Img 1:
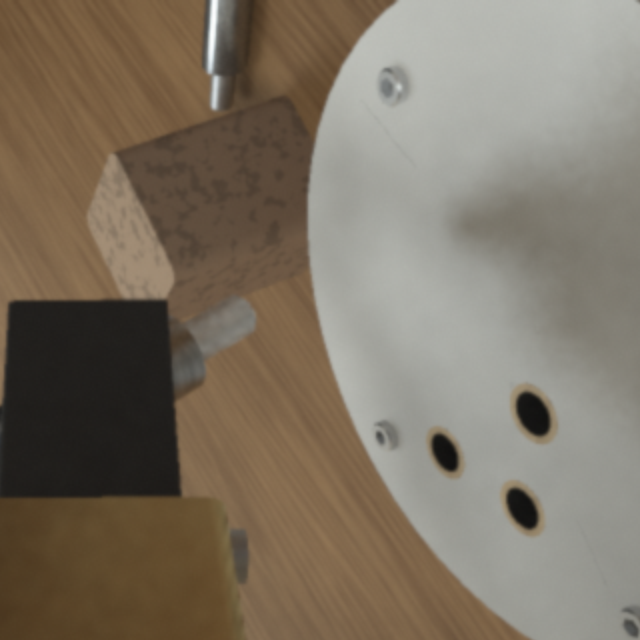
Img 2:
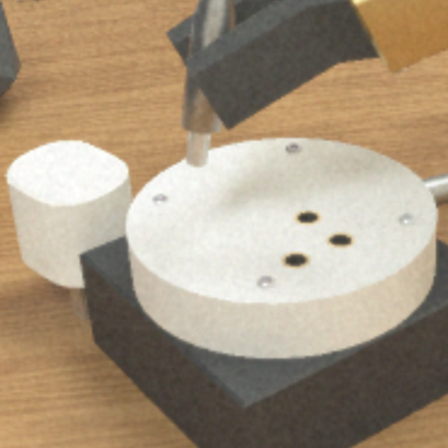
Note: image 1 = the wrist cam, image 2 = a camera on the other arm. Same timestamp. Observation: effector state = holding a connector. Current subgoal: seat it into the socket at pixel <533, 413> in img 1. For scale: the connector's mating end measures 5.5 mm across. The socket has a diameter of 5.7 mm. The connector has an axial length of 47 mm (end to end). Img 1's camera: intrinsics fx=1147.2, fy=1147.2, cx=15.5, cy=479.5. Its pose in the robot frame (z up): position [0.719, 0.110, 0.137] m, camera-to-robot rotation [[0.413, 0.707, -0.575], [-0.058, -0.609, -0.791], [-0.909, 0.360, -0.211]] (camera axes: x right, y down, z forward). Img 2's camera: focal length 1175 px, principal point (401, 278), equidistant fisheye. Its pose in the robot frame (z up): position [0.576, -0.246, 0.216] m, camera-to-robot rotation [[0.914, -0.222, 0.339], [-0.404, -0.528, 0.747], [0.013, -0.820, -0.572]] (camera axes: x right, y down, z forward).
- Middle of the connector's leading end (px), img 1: (245, 311)
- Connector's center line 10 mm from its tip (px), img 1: (184, 347)
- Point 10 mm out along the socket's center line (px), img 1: (462, 444)
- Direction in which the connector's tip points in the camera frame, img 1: [0.81, -0.49, 0.31]
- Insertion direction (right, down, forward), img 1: [0.91, -0.36, 0.21]
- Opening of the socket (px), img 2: (307, 217)
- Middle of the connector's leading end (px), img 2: (195, 164)
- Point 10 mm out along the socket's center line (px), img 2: (306, 185)
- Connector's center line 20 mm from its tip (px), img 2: (204, 91)
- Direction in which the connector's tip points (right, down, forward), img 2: [-0.19, 0.84, 0.50]
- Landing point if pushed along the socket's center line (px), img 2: (202, 237)
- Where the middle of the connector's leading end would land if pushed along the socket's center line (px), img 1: (389, 257)

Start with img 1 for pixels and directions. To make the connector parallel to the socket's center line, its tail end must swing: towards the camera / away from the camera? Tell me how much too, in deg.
6° away

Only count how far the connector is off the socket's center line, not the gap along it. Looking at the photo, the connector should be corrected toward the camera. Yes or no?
Yes

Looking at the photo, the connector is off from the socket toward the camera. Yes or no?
No

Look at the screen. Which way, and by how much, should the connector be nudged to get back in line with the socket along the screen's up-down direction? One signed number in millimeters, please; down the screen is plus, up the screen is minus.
+24.5 mm

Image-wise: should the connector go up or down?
Down

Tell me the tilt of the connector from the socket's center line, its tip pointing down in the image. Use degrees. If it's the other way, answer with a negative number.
-9

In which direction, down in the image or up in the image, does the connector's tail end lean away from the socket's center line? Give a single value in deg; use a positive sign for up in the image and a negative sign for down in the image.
-9
